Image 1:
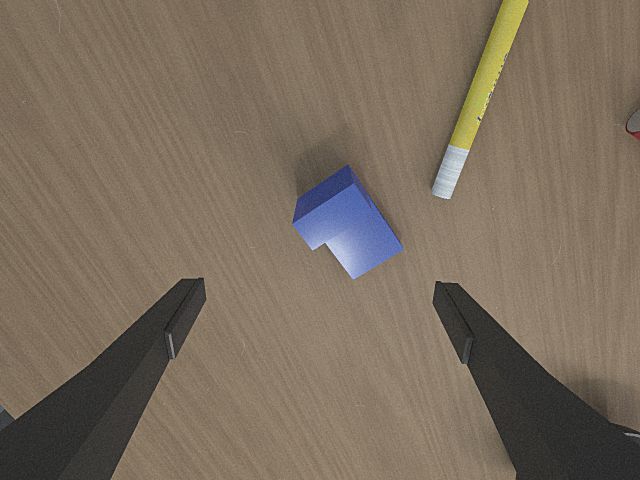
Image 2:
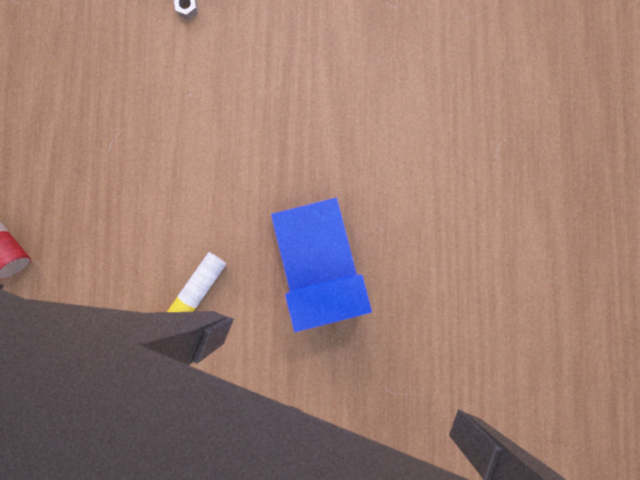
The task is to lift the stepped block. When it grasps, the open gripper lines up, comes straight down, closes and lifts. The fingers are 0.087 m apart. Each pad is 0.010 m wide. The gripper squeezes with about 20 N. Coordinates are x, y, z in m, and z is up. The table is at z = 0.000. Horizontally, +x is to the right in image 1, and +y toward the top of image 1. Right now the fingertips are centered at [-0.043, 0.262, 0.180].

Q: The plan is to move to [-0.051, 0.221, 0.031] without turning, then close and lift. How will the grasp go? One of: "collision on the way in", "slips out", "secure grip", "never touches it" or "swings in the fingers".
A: slips out

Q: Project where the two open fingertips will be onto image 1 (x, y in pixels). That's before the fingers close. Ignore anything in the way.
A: [256, 235] and [366, 237]

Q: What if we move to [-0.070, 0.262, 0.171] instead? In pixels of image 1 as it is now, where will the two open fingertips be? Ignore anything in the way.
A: [144, 276] and [359, 279]

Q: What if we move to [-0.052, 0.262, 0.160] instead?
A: [197, 263] and [399, 267]

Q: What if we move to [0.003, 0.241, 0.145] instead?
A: [324, 286] and [501, 289]

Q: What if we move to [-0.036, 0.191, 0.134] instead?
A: [256, 353] and [409, 356]

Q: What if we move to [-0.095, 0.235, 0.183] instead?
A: [82, 348] and [297, 351]

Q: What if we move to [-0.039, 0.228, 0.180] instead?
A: [224, 357] and [433, 361]
